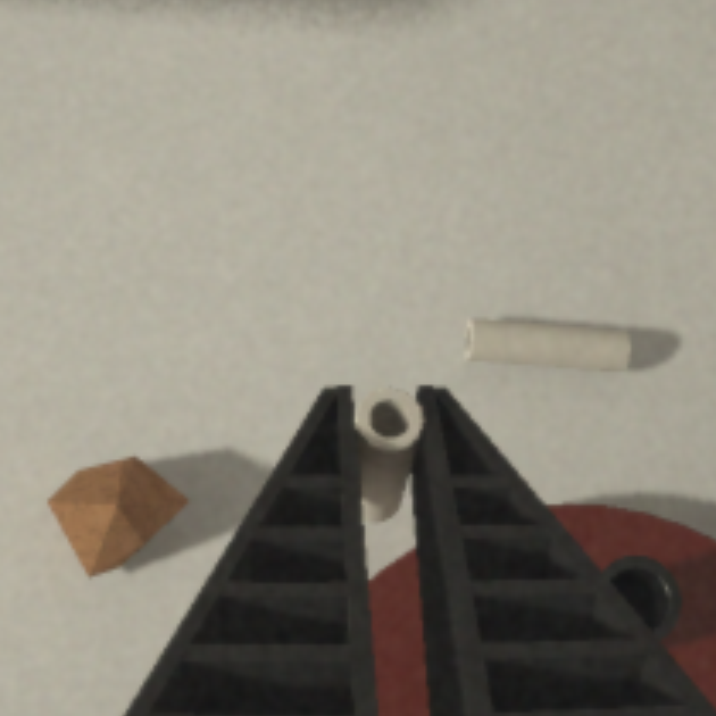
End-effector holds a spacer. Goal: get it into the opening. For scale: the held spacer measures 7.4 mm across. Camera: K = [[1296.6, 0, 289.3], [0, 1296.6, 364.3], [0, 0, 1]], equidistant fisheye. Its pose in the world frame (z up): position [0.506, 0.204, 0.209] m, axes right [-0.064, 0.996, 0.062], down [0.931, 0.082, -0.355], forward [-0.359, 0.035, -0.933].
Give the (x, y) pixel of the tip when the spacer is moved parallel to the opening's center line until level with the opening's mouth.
(362, 518)
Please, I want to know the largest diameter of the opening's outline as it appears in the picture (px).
66 px
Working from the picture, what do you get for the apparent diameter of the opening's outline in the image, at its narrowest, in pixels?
61 px
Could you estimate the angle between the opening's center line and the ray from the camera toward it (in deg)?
21 degrees
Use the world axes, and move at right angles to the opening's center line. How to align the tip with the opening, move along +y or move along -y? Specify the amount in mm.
+y, 39.3 mm
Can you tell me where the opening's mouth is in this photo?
(638, 600)
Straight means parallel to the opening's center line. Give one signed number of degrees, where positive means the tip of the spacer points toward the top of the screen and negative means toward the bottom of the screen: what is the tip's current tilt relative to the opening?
-2
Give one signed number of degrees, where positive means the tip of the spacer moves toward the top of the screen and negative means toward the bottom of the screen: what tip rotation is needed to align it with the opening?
2
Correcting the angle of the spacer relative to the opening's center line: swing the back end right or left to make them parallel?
right
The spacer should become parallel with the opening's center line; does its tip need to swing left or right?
left
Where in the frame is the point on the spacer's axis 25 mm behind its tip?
(387, 429)
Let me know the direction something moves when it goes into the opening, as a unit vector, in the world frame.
[0.00, 0.00, -1.00]
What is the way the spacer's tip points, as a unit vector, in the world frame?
[0.03, 0.06, -1.00]
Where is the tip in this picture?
(373, 495)
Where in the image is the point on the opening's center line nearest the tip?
(667, 583)
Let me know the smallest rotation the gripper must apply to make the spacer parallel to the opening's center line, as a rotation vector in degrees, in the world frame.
[-4, 2, 0]
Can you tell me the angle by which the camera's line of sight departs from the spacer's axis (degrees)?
17 degrees
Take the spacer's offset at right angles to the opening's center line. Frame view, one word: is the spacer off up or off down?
up
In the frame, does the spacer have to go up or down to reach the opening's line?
It has to go down in the frame.
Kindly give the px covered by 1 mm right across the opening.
6.7
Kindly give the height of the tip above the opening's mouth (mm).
12.2 mm
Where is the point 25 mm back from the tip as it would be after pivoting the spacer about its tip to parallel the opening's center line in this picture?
(401, 436)
